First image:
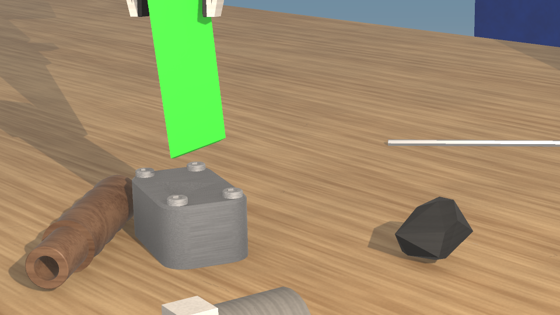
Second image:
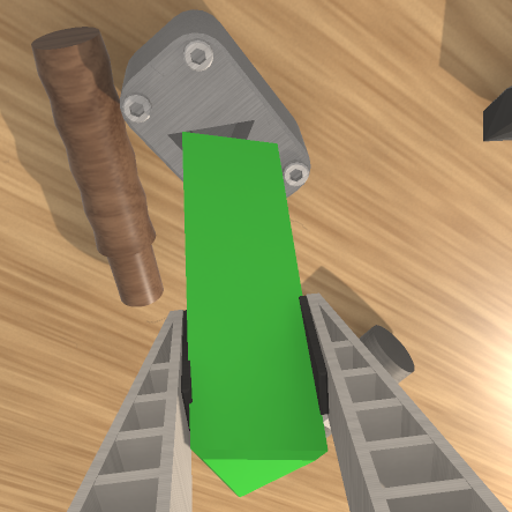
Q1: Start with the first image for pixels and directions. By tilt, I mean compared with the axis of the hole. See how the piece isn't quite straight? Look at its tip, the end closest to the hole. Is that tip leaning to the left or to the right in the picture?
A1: Right
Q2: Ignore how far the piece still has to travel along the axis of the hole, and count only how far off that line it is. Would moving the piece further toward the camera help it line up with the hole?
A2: Yes
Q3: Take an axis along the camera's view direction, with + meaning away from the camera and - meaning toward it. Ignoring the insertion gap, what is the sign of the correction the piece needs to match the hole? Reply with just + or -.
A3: -
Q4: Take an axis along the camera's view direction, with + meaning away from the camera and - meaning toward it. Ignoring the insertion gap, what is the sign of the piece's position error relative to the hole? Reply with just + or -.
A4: +
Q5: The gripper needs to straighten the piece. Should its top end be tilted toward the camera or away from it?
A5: away
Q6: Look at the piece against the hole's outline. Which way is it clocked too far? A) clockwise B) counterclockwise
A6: A
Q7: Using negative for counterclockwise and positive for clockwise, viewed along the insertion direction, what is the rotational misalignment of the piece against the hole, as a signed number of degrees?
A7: +19°
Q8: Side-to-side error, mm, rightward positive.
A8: 3.6 mm
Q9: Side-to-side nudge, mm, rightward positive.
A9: -3.6 mm
